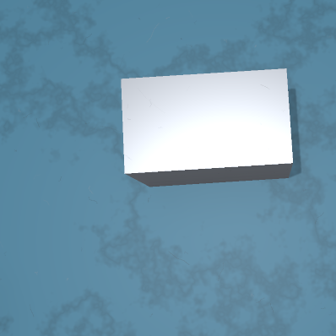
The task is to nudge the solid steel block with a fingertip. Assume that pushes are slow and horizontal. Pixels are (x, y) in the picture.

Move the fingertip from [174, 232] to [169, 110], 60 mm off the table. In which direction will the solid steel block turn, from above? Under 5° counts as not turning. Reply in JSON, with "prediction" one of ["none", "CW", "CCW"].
{"prediction": "CW"}
